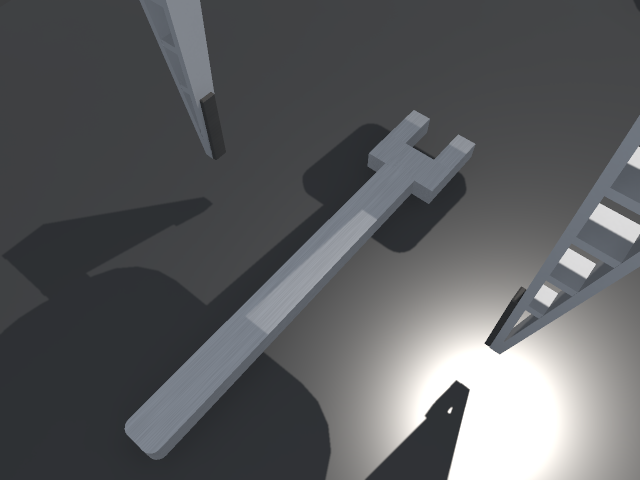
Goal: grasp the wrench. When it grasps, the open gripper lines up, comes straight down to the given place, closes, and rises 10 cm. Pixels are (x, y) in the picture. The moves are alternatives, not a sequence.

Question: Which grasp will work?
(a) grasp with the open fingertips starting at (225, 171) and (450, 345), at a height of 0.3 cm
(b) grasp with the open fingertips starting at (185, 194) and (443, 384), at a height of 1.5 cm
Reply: (a)

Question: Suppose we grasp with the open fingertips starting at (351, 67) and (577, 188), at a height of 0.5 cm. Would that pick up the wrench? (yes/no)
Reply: no

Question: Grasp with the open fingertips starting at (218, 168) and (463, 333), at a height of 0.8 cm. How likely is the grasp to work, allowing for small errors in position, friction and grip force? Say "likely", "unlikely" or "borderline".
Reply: borderline
